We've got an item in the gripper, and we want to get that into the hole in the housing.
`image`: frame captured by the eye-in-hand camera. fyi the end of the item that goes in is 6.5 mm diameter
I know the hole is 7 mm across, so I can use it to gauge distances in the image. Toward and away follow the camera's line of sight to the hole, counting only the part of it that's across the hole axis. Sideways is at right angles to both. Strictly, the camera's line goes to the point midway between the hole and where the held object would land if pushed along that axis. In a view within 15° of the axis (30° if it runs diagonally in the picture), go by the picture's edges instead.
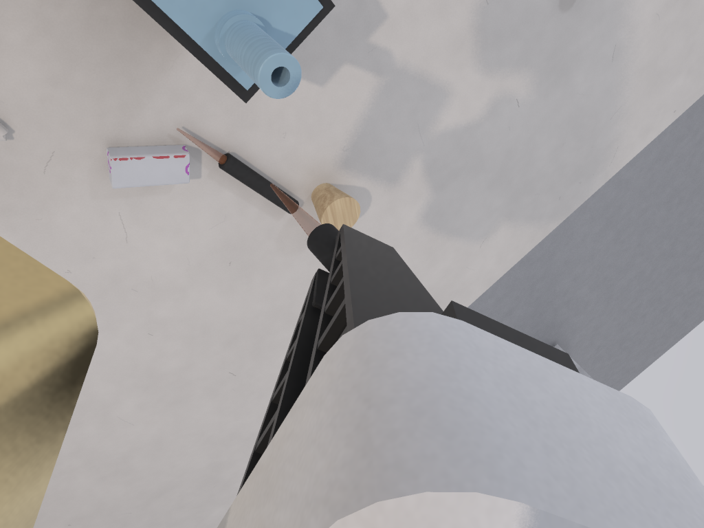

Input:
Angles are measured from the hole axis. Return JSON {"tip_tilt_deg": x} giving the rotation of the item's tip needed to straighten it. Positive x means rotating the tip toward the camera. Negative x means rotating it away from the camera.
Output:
{"tip_tilt_deg": -3}
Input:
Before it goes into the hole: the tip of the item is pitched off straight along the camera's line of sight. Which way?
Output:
Toward the lens
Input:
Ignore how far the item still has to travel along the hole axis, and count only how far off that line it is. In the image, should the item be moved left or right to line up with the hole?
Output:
Right
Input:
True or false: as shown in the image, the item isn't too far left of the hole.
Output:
False
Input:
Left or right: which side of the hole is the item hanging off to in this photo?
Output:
left
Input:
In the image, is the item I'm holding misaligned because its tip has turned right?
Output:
No
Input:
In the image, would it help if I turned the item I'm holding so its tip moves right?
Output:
Yes
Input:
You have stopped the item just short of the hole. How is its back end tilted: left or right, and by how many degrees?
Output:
Right, 5°
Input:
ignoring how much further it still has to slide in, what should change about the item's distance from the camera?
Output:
make it closer
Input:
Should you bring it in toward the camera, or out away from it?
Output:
In toward the camera
